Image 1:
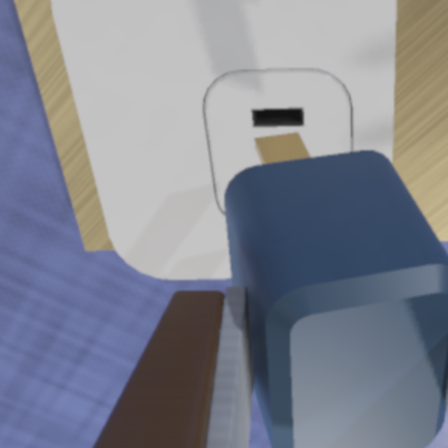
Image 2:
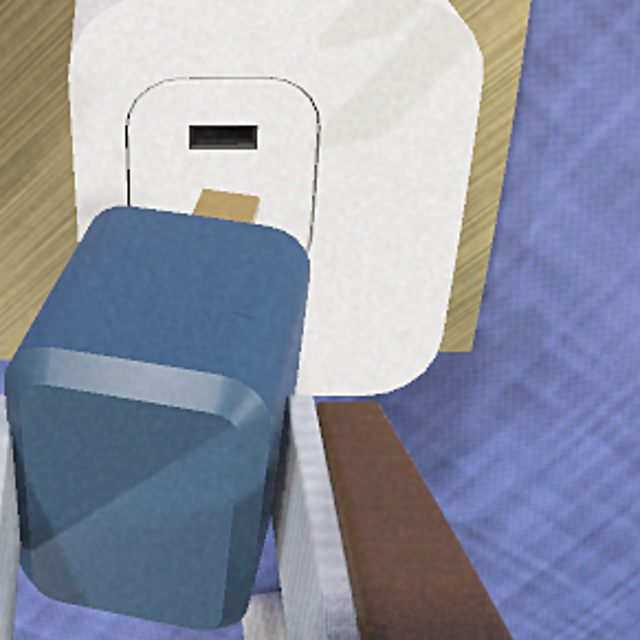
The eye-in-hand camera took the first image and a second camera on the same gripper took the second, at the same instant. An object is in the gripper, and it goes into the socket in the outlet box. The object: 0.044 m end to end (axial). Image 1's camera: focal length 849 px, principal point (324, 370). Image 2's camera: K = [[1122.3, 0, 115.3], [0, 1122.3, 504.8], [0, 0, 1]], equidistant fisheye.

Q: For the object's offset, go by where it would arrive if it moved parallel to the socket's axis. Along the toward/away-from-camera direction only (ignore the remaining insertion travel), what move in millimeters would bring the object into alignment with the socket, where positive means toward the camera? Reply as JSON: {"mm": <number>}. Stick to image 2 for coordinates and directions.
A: {"mm": 2.3}

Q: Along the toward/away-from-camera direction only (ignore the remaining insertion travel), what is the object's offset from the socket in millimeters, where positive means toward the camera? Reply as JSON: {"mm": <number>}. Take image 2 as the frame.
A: {"mm": -2.3}

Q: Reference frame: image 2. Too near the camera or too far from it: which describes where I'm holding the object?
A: Too far from it.

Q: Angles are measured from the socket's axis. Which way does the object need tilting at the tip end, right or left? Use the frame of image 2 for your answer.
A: Left

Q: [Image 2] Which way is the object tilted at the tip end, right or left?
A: Right

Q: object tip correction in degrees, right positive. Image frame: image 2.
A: -15

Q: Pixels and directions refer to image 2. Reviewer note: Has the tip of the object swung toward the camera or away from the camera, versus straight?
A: The tip has swung 3° away from the camera.

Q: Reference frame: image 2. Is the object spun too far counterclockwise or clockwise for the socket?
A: Clockwise

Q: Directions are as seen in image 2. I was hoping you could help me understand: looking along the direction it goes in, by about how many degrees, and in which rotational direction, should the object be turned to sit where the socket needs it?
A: 2° counterclockwise
